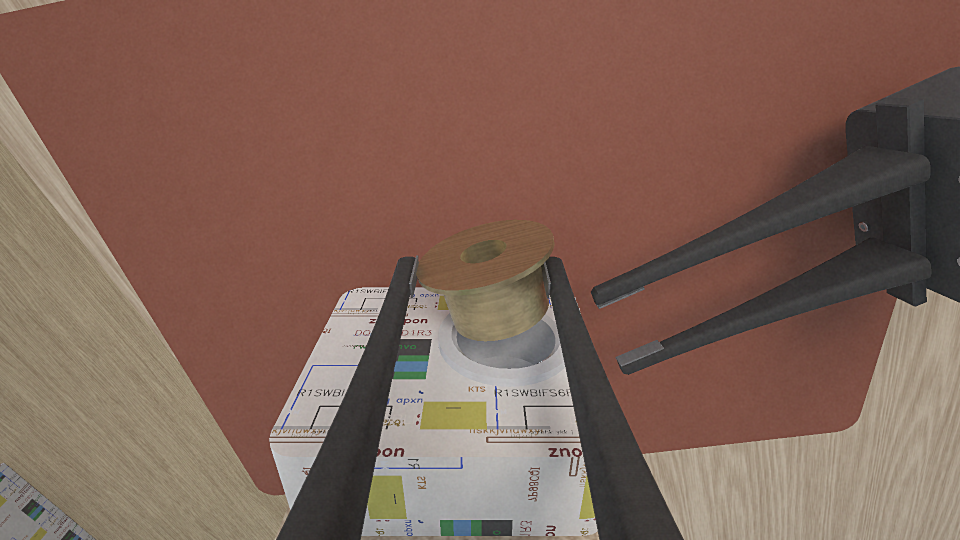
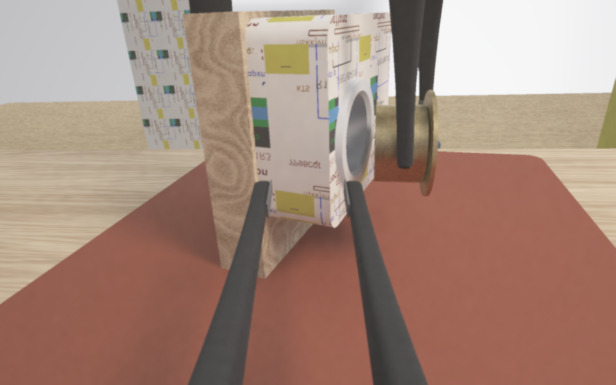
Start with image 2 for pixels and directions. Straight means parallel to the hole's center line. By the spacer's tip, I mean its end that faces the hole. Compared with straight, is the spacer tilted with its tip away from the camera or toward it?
It's tilted with its tip toward the camera.
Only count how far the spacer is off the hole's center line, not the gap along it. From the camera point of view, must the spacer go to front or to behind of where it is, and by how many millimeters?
To front, 3 mm
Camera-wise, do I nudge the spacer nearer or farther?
nearer
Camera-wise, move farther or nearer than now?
Nearer
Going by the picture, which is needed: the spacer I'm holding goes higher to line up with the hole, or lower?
higher
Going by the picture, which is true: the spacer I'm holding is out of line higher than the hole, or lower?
lower
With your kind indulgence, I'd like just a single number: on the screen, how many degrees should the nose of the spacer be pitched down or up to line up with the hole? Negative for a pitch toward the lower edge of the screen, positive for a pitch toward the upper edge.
+4°
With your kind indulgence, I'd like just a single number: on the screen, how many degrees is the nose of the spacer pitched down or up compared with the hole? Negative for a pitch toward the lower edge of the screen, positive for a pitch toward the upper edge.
-4°
